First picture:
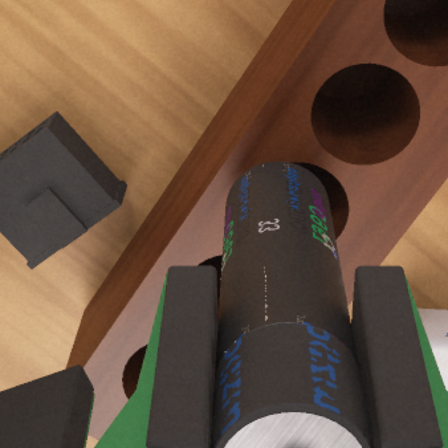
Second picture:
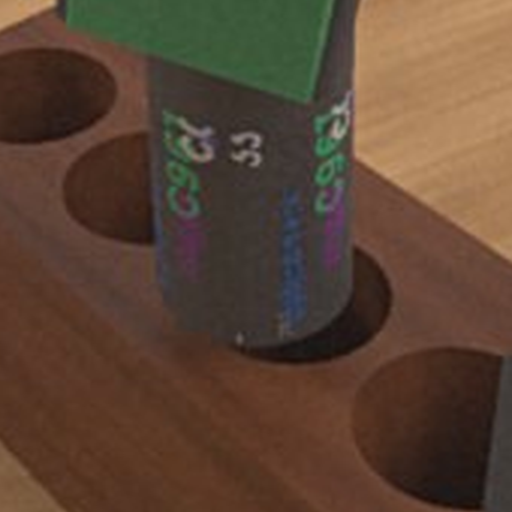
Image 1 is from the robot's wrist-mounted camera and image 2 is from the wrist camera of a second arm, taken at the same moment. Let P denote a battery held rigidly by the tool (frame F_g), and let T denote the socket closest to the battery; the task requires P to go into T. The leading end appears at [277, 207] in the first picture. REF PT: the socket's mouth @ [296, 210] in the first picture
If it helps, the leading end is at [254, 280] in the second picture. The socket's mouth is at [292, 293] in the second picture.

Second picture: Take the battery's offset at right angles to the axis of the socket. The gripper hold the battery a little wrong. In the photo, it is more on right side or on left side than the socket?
Left side
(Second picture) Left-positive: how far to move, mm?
-4 mm
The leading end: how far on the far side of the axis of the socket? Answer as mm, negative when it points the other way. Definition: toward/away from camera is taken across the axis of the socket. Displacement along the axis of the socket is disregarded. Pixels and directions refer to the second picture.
-3
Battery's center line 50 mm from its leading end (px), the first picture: [286, 369]
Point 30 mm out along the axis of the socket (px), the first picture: [304, 292]
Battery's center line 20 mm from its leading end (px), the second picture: [250, 130]
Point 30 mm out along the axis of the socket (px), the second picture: [289, 70]
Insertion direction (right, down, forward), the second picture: [0.06, 0.87, 0.49]
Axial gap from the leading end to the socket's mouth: 5 mm
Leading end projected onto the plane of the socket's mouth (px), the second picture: [255, 312]
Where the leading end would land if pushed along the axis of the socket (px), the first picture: [276, 197]
